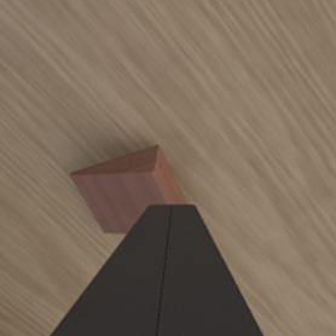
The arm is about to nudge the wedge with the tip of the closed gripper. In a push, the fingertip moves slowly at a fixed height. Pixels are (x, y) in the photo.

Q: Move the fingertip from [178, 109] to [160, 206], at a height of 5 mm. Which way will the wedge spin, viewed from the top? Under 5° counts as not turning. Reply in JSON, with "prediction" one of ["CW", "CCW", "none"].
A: {"prediction": "CW"}
